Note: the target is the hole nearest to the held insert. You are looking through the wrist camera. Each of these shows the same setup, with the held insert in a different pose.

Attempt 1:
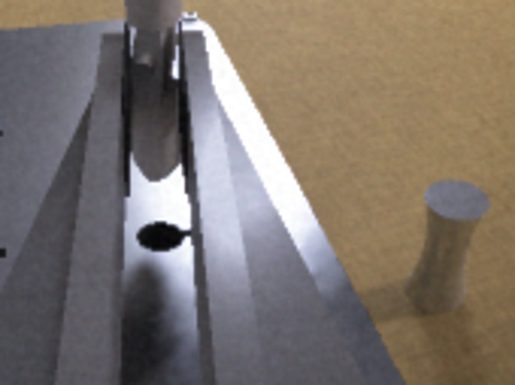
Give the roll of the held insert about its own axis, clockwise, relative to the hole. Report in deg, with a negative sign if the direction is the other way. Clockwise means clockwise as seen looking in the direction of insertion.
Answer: 20
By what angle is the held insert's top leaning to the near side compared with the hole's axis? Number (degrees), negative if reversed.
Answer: 2
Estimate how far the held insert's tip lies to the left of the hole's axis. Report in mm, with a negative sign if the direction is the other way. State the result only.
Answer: 1
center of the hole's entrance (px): [160, 236]

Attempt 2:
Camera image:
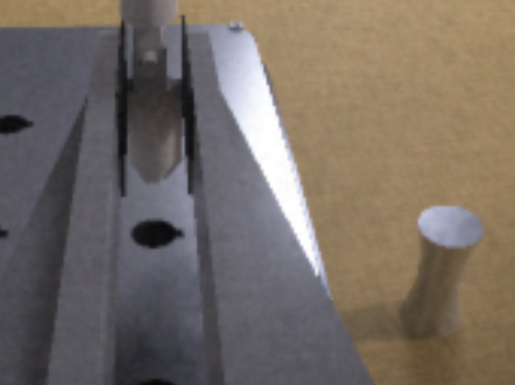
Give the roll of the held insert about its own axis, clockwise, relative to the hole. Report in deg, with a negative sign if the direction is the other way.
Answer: 0
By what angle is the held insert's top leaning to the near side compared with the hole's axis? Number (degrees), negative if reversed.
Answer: 0
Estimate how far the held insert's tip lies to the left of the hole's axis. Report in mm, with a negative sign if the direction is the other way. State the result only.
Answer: 0
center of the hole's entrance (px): [153, 233]
